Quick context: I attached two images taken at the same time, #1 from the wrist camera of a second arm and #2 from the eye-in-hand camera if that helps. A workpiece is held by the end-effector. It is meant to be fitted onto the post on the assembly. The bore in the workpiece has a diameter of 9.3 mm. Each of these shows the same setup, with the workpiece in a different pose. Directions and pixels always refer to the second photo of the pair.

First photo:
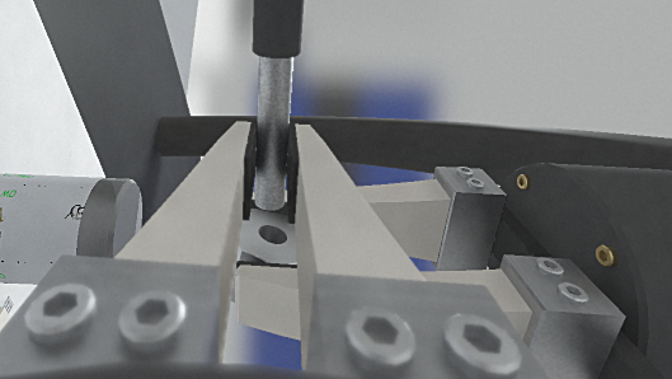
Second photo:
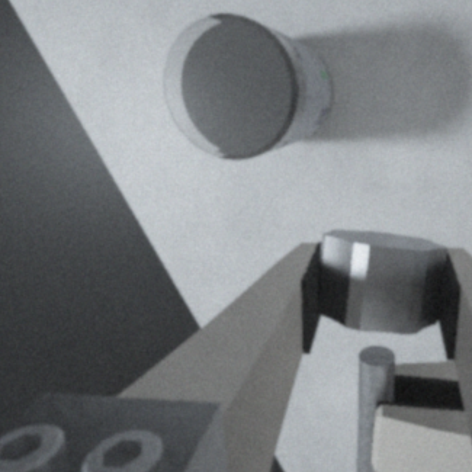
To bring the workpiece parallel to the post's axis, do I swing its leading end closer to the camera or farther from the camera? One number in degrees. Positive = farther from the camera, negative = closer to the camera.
+12
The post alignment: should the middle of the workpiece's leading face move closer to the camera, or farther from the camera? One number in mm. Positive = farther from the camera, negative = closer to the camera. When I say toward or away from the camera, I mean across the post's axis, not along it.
+1
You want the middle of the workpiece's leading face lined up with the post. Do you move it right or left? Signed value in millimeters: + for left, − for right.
-1

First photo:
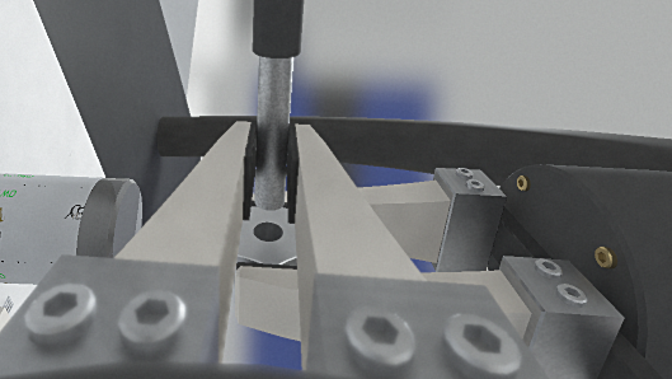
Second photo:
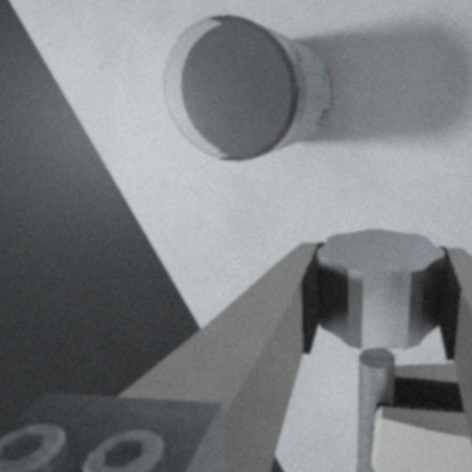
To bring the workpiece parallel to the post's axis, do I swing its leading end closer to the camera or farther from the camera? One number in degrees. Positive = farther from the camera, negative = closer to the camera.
0
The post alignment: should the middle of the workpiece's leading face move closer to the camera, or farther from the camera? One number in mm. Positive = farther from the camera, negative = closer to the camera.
0
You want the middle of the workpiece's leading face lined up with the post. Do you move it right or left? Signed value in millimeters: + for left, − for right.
0

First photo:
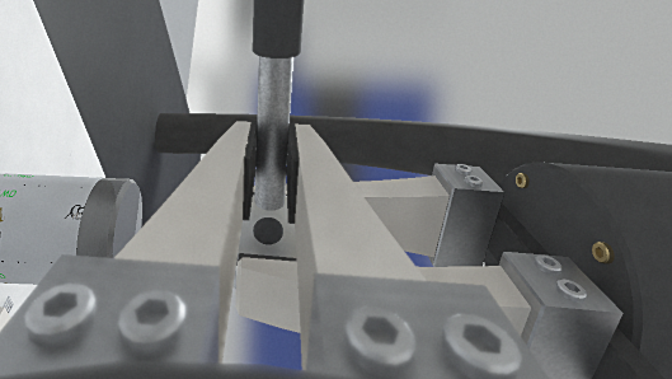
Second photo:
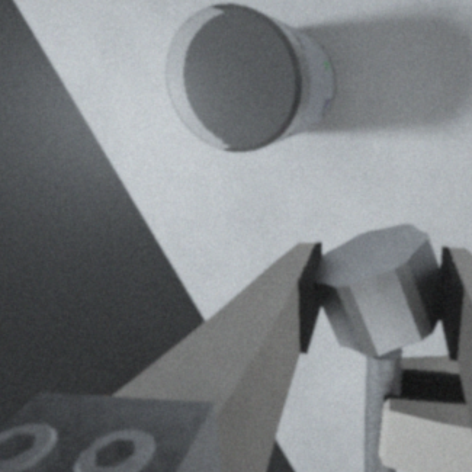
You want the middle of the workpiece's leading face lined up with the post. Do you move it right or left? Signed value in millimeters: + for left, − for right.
+2
